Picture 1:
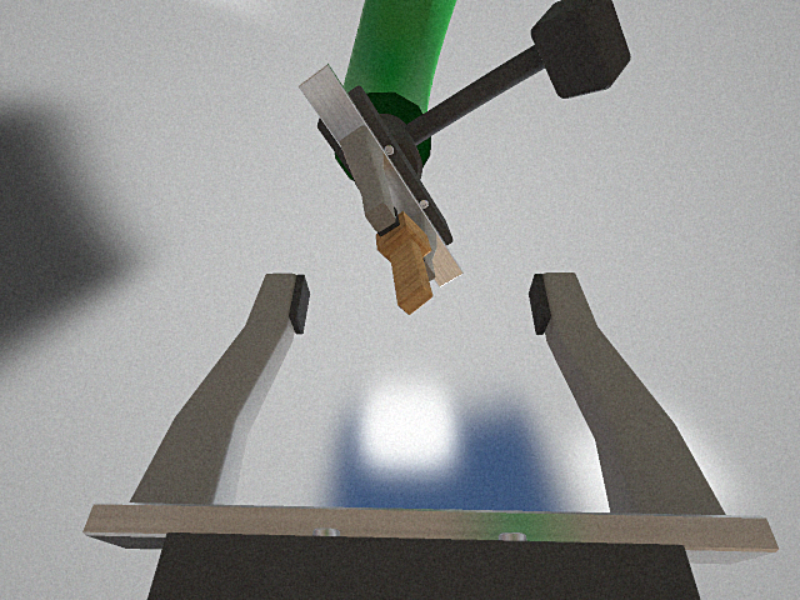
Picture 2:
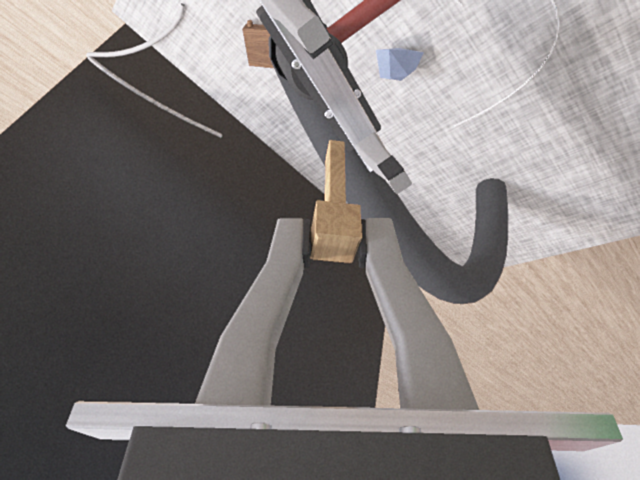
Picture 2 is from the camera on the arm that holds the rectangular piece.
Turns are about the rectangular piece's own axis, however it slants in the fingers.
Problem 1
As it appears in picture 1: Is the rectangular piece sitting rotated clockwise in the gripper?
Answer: No
